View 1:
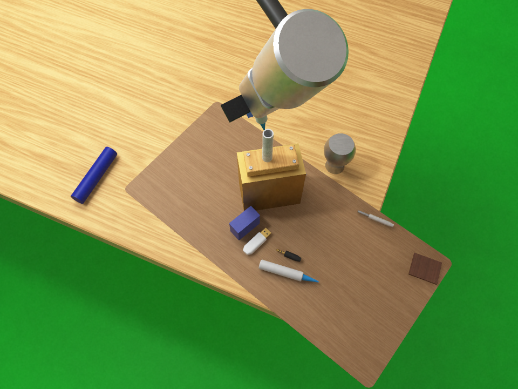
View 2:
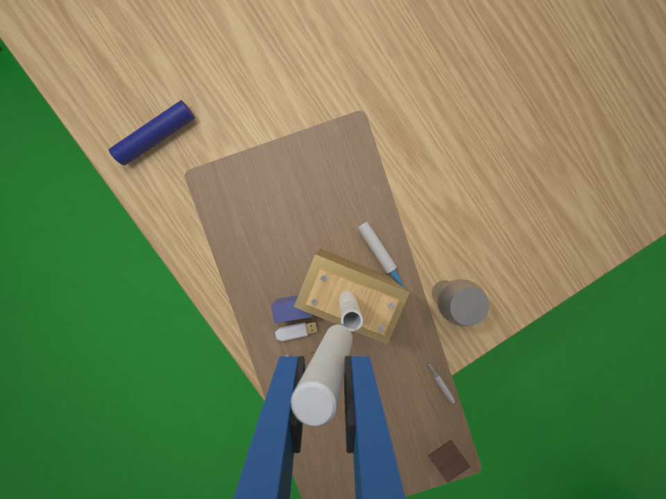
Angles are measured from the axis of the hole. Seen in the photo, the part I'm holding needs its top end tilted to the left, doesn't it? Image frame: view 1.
No

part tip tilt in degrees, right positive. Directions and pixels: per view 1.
8

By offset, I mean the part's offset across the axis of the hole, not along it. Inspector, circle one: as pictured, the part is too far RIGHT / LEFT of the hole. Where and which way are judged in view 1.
Left

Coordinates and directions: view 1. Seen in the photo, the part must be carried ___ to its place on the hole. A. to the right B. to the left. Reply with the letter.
A

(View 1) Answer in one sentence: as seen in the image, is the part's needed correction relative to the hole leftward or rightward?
Its needed correction is rightward.

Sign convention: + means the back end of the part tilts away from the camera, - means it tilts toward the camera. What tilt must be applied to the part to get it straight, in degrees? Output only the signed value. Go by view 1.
+3

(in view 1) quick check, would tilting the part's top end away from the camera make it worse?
no

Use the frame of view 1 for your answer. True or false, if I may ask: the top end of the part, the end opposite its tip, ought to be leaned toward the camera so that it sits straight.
False

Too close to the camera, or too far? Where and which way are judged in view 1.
Too close.

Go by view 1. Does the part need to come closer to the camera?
No.
